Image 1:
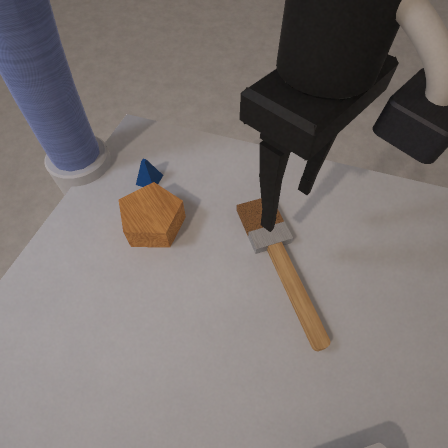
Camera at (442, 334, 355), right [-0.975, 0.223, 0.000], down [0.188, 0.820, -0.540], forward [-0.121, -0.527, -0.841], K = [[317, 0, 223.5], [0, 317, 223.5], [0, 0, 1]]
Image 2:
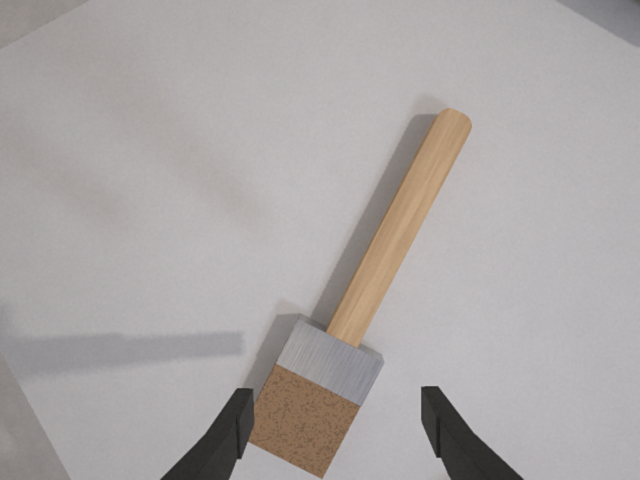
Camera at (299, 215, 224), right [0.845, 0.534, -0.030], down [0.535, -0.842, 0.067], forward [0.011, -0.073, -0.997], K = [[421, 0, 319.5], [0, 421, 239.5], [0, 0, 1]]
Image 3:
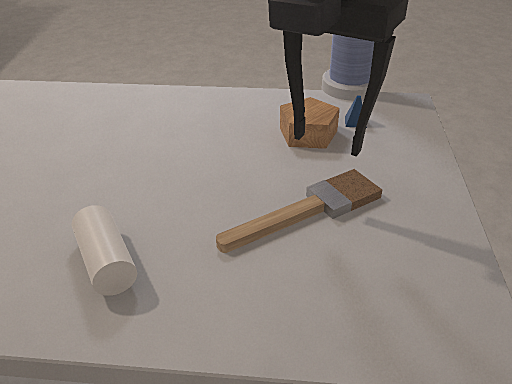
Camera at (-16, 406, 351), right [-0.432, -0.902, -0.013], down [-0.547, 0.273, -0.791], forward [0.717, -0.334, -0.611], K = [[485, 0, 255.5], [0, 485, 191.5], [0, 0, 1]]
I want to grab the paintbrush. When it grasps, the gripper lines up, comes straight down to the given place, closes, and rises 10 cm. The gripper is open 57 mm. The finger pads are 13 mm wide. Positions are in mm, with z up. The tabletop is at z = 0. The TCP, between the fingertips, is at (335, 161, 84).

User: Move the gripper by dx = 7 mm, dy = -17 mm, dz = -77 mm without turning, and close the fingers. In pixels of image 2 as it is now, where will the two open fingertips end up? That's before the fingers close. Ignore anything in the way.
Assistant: (276, 371) and (384, 370)

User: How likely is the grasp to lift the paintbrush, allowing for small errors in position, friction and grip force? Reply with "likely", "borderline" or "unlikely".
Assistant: unlikely
